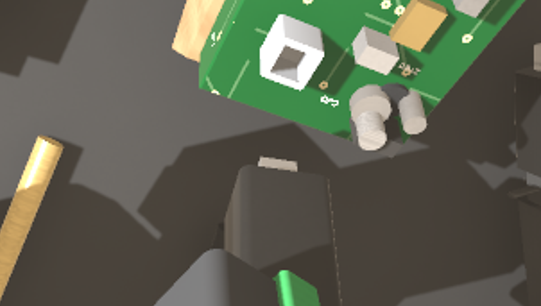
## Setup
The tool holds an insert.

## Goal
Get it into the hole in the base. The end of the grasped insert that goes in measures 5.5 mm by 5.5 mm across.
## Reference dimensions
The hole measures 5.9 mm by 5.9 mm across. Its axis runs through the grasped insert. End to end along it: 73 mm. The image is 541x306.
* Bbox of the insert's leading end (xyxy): [251, 156, 296, 186]
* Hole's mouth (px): (292, 64)
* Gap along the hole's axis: 27 mm
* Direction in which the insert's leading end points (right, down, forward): [0.03, -0.83, 0.56]
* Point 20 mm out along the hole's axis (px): (299, 141)
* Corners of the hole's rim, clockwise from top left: (285, 44), (315, 56), (298, 83), (269, 72)
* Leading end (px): (273, 171)
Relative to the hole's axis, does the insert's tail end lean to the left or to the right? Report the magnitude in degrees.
Left, 1 degree
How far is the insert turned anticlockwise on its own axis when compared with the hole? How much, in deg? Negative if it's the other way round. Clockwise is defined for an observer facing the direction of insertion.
+12
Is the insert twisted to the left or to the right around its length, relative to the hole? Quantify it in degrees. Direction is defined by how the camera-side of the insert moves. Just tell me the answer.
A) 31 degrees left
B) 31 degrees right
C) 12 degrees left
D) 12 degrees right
C
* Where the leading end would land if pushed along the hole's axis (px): (267, 64)
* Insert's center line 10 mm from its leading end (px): (275, 221)
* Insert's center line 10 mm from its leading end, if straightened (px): (276, 220)
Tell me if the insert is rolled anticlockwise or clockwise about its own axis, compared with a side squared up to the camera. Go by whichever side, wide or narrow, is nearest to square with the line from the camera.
Clockwise
